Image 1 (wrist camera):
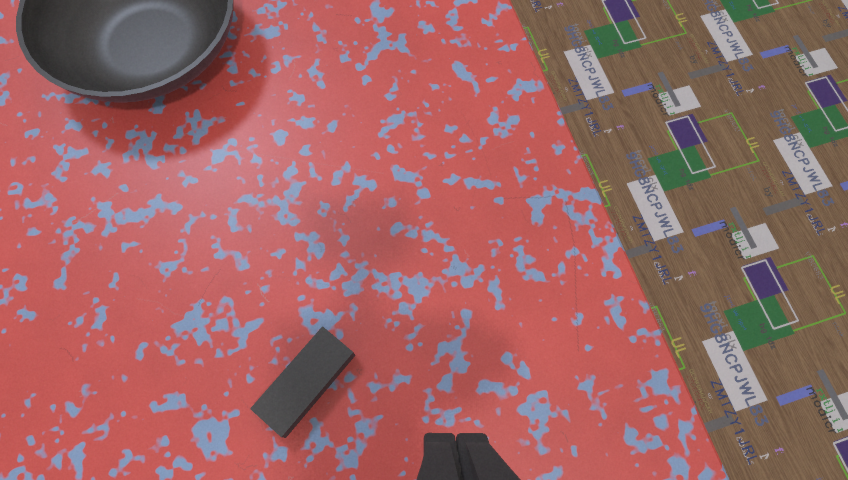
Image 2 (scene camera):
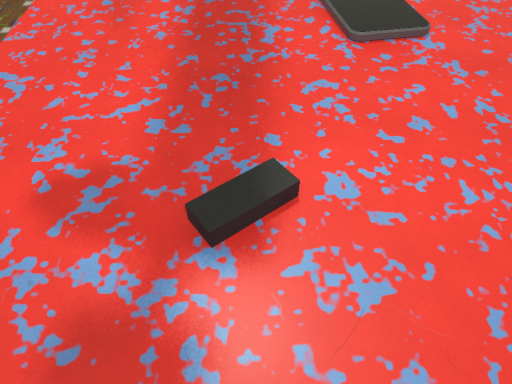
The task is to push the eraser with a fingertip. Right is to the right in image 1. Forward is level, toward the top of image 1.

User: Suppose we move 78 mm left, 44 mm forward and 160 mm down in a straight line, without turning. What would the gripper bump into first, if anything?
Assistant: The eraser
